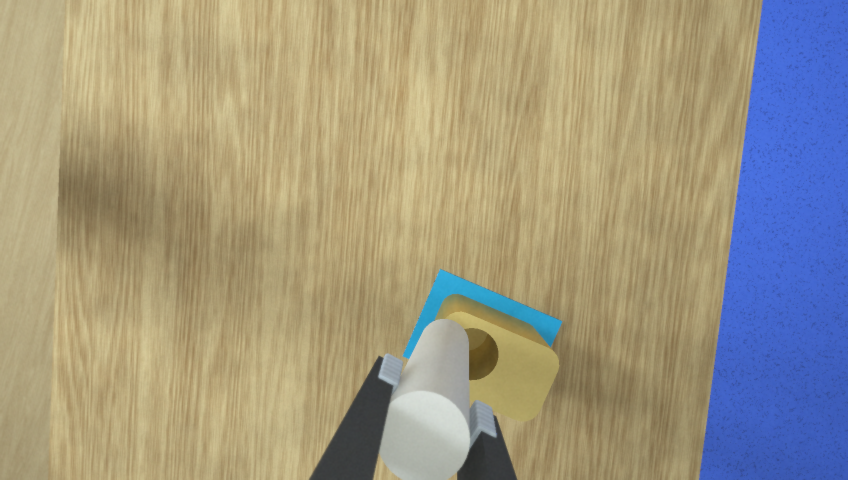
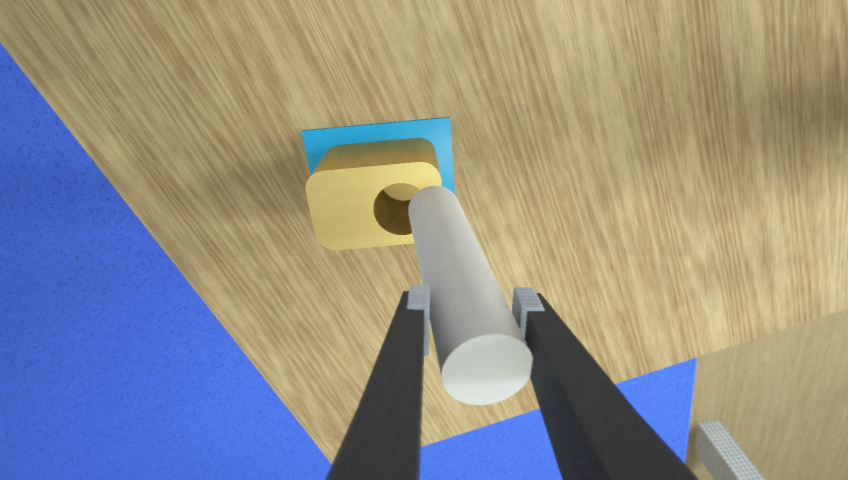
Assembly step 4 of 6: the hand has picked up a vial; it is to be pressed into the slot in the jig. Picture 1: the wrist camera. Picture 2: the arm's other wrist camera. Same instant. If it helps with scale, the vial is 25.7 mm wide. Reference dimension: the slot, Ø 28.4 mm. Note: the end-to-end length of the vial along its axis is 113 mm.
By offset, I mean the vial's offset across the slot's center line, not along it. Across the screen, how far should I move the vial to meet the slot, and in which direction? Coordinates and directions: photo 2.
16 mm to the left
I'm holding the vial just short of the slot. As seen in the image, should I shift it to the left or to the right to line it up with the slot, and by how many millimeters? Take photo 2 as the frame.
To the left, 16 mm
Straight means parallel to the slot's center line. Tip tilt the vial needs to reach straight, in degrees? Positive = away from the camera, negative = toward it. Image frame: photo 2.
+2°
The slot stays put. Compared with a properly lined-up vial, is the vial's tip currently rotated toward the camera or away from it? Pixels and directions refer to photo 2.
The tip is rotated 2° toward the camera.
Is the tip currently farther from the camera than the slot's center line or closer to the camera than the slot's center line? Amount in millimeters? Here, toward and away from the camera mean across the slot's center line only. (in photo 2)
closer, 1 mm
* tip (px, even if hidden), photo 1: (444, 342)
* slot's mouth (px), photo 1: (471, 354)
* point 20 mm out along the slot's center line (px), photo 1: (474, 367)
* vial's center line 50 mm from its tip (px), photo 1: (438, 370)
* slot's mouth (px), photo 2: (401, 209)
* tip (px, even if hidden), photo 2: (433, 209)
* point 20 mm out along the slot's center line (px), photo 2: (400, 225)
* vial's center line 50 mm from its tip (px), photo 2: (450, 258)
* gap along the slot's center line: 2 mm
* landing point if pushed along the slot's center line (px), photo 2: (433, 207)
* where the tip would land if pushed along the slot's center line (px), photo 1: (444, 341)
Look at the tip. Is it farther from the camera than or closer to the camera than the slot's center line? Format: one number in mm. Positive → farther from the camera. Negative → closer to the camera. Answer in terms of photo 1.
-9
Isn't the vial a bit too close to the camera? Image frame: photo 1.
Yes
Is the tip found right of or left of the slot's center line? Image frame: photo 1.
left
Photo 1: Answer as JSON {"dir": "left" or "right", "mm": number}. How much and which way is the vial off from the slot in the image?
{"dir": "left", "mm": 14}
